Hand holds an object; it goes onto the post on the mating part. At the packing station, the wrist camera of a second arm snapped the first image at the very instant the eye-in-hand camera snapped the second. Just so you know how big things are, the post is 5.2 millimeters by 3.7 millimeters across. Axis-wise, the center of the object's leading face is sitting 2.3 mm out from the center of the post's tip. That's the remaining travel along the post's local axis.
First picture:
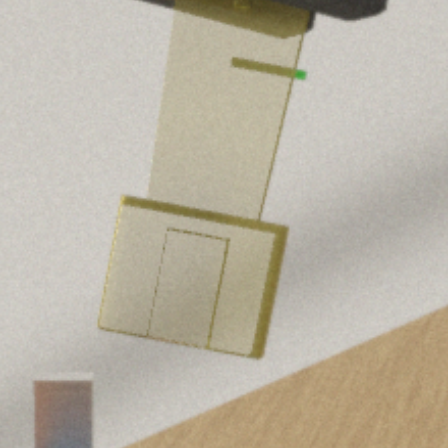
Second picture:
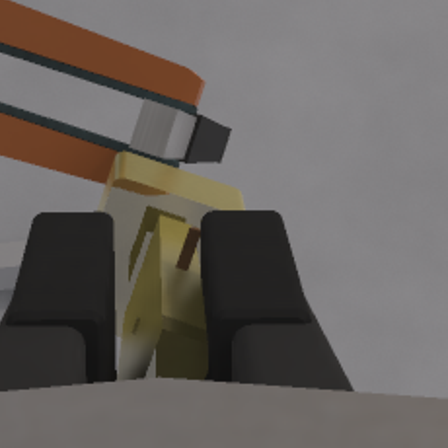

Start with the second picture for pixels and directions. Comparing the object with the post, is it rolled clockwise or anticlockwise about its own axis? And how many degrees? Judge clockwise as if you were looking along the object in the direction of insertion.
1° clockwise
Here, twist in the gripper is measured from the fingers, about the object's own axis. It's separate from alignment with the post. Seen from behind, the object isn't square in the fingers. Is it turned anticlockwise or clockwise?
clockwise
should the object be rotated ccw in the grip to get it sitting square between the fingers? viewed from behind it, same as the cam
yes
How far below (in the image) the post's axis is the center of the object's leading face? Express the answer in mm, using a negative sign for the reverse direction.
+11
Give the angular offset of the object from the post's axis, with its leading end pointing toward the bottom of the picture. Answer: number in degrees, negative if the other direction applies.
-13
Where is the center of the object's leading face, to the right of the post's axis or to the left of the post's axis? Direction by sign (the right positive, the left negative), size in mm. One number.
+1
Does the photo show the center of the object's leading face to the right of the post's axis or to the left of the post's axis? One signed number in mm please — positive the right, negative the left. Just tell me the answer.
+1
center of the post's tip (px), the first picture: (64, 376)
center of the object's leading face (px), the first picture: (177, 342)
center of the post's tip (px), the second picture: (153, 128)
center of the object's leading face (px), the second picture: (157, 237)
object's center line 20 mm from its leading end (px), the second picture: (158, 296)
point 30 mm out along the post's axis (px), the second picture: (126, 122)
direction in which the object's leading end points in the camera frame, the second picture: [0.01, -0.28, 0.96]
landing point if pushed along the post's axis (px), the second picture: (159, 236)
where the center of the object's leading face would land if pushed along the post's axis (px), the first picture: (176, 367)
